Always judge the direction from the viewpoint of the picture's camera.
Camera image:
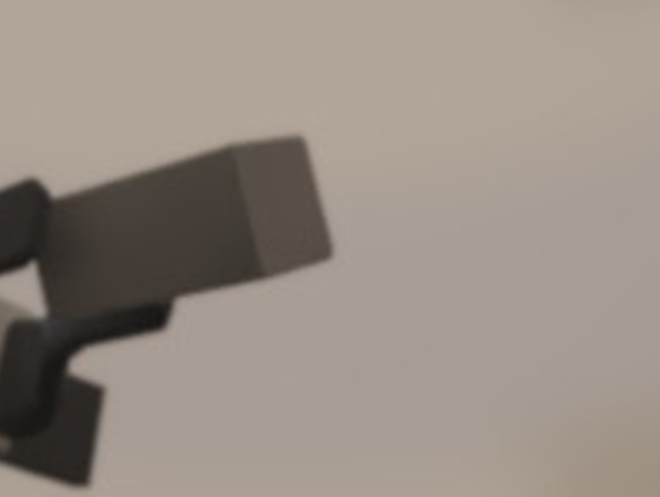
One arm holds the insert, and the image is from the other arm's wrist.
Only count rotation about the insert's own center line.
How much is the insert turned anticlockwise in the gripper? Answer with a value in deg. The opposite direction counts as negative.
31.1
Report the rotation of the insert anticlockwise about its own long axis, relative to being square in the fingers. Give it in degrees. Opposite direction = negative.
31.1
